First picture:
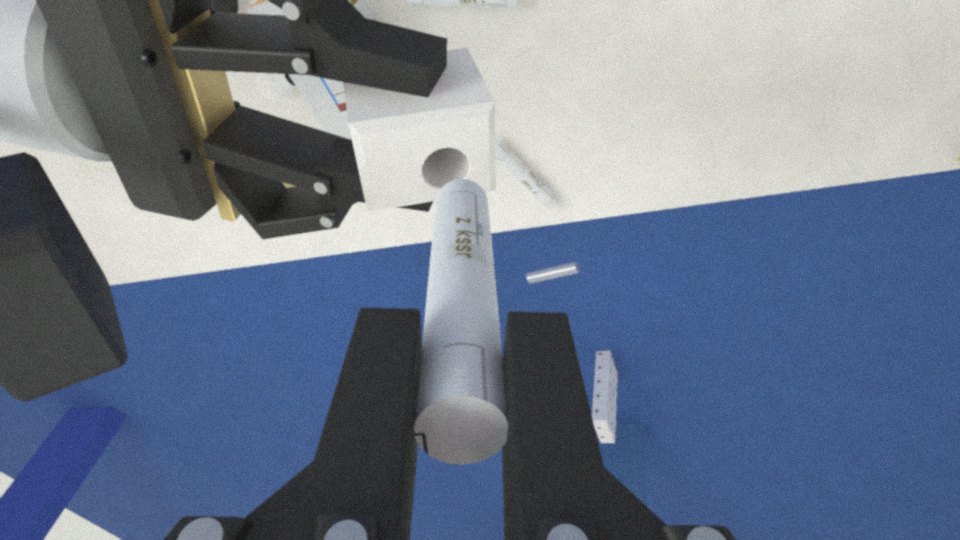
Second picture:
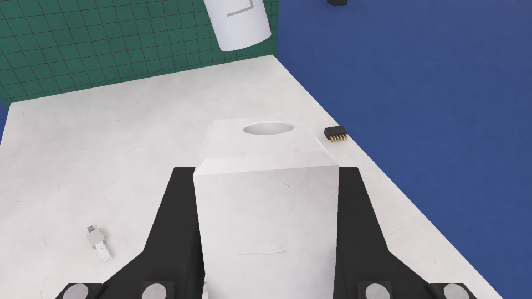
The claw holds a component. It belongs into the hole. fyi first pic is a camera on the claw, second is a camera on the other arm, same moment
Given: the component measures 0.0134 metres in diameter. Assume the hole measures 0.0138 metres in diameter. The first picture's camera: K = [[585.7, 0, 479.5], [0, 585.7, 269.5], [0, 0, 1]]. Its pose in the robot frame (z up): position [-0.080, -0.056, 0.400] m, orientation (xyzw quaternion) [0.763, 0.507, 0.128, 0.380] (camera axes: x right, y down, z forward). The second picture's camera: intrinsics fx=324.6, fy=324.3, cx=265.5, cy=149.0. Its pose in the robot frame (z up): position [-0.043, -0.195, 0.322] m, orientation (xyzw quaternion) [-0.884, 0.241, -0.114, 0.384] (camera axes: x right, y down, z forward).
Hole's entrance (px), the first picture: [446, 169]
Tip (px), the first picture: [462, 203]
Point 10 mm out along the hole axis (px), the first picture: [452, 189]
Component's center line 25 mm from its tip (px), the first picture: [461, 250]
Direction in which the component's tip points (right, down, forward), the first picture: [-0.03, -0.51, 0.86]
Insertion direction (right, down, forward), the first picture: [-0.23, -0.68, 0.70]
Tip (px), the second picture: [245, 41]
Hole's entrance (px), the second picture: [268, 127]
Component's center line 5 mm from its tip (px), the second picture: [239, 21]
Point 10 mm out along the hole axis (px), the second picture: [266, 90]
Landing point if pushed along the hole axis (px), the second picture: [250, 128]
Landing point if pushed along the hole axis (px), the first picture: [445, 155]
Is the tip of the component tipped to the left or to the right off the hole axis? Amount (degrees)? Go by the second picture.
Right, 13.4°
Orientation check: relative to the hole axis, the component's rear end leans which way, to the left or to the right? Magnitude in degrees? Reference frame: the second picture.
Left, 13.4°
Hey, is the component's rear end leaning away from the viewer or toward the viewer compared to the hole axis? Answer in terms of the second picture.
Toward
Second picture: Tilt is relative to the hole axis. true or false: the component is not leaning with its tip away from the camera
false
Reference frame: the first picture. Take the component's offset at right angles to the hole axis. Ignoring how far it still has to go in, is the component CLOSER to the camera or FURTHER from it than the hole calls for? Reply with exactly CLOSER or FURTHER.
CLOSER
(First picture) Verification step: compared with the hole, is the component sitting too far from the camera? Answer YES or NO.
NO
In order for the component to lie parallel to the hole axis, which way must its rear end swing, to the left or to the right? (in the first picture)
Right
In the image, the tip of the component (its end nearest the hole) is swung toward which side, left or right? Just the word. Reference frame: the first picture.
right
